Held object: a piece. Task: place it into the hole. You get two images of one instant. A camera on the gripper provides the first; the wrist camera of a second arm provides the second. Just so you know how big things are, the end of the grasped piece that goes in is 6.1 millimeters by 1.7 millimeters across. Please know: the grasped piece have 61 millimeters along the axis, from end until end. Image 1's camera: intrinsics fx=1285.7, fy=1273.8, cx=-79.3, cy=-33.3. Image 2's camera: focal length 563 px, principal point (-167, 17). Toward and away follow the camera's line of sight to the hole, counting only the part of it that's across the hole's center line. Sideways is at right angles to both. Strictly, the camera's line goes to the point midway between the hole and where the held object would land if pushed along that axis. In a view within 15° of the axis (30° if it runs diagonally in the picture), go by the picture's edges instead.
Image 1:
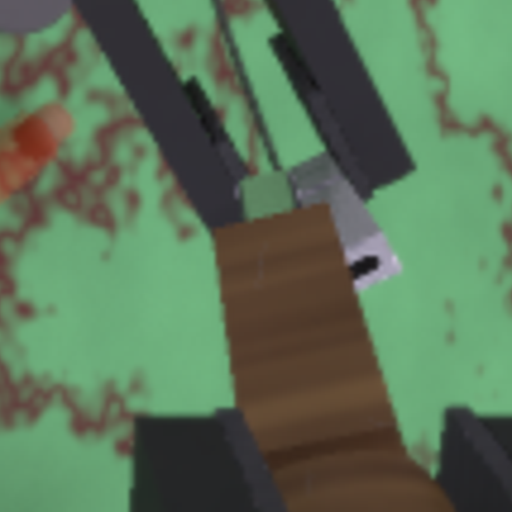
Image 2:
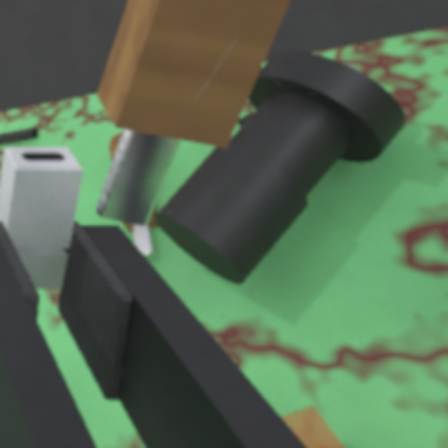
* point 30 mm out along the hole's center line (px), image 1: (452, 440)

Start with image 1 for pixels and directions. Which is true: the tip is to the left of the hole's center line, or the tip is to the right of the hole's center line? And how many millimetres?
left, 3.4 mm

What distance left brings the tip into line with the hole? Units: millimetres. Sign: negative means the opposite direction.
-3.4
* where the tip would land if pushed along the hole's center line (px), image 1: (259, 172)
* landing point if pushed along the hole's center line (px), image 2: (117, 232)
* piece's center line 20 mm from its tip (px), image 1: (288, 284)
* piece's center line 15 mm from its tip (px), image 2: (162, 108)

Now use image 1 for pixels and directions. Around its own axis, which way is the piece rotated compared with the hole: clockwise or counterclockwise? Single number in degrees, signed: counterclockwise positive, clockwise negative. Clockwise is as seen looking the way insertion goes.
-9
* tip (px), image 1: (264, 181)
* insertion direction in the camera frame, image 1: [0.03, -0.26, 0.96]
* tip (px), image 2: (120, 217)
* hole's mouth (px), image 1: (352, 272)
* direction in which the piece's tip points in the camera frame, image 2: [-0.13, 0.93, 0.35]
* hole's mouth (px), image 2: (43, 156)

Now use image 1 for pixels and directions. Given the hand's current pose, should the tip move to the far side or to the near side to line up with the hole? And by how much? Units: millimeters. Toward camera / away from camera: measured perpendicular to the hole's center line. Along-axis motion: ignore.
far side, 15.7 mm

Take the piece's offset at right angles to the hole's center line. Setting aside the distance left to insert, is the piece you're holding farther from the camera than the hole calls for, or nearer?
Nearer
